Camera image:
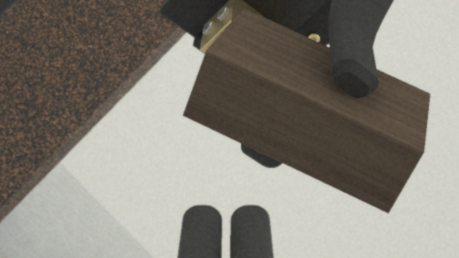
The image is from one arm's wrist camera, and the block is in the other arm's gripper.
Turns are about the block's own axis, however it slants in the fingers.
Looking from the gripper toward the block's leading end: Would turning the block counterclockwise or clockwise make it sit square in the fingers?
Counterclockwise
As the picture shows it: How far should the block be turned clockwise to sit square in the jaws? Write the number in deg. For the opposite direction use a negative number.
23
